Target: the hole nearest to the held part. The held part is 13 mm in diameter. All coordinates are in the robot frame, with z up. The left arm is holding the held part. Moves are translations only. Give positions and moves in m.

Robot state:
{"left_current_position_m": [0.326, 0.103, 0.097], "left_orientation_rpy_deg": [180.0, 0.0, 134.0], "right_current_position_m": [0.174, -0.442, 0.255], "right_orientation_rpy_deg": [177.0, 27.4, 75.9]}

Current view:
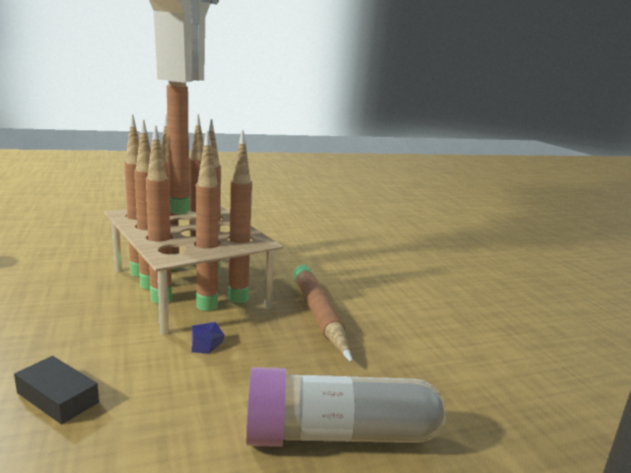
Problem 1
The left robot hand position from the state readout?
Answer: [0.326, 0.103, 0.097]
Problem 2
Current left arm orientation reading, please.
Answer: [180.0, 0.0, 134.0]
